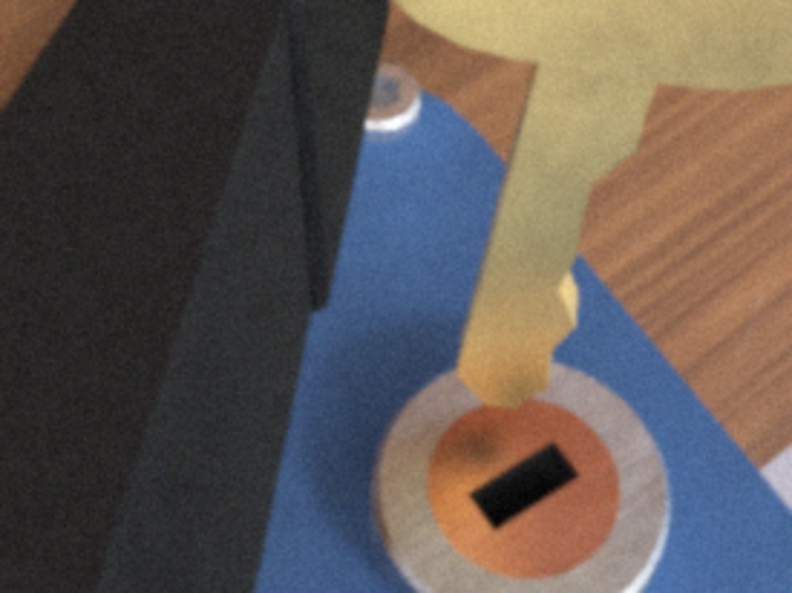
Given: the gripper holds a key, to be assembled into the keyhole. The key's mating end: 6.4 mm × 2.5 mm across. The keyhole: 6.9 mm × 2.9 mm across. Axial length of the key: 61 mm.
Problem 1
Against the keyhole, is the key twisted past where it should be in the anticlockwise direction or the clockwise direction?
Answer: clockwise
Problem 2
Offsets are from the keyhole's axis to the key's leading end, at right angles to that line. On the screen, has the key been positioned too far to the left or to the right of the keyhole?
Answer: It has been positioned too far to the left.
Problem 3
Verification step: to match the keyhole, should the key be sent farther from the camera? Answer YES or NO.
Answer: NO
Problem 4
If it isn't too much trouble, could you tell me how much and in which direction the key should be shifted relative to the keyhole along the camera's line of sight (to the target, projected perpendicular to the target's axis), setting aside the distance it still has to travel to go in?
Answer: 3.7 mm toward the camera
